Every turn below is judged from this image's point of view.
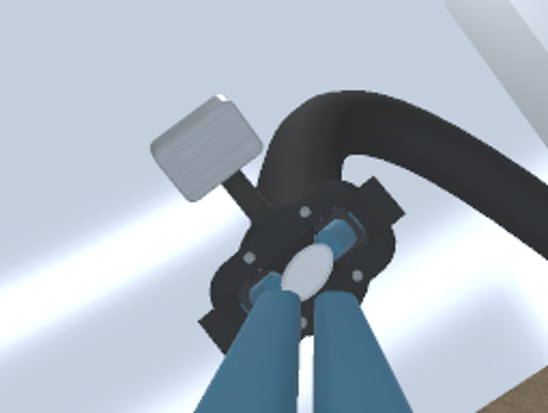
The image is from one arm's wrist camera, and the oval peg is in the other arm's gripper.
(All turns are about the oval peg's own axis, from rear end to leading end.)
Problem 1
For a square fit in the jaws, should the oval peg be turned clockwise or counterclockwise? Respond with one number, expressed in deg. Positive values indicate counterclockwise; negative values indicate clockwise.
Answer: -11
